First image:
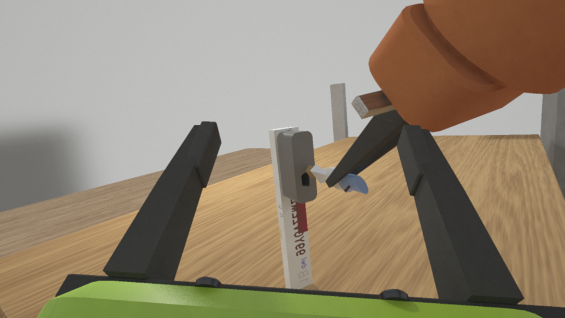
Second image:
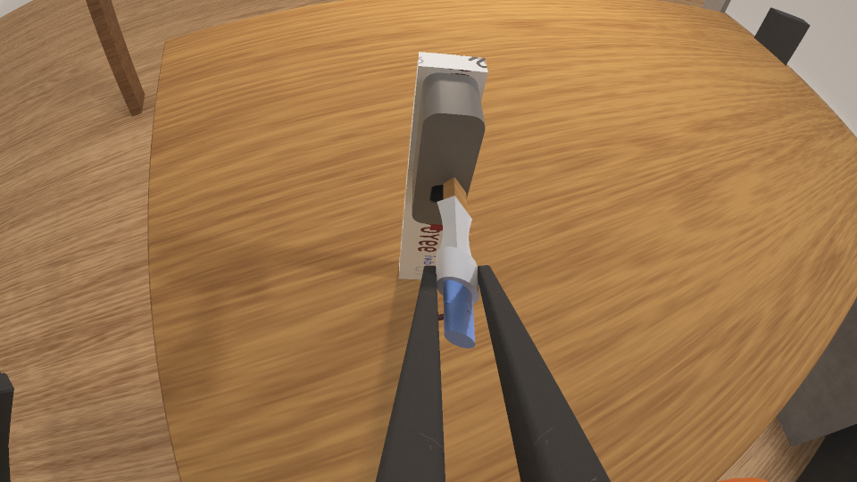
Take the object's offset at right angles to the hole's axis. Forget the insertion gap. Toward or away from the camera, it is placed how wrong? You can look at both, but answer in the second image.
Too much toward the camera
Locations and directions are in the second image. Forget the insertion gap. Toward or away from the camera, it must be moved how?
Away from the camera
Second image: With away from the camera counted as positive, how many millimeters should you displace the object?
5.7 mm
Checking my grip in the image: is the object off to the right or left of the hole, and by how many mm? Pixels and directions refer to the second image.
Right, 6.1 mm
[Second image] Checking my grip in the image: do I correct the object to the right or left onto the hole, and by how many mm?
Left, 6.1 mm
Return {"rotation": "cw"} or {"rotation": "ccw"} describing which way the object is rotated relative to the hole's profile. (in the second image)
{"rotation": "ccw"}
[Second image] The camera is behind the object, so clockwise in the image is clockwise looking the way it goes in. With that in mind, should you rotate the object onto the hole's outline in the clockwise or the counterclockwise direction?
Rotate it in the clockwise direction.
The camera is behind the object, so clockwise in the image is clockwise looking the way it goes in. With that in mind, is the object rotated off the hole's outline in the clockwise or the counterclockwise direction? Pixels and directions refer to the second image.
It's rotated off in the counterclockwise direction.
